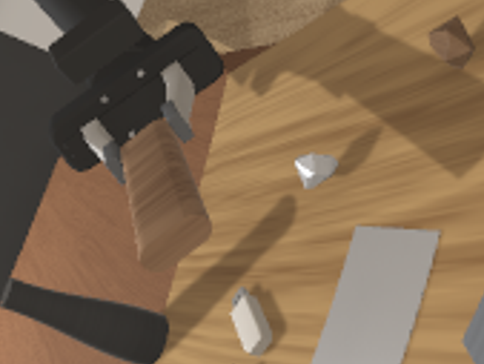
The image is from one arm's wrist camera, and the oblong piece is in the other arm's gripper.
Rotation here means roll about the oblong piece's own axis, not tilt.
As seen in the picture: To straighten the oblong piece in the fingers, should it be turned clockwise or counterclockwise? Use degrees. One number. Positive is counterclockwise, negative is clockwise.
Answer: -5
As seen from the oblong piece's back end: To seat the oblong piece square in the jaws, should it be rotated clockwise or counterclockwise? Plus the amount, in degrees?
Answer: Counterclockwise, 5°
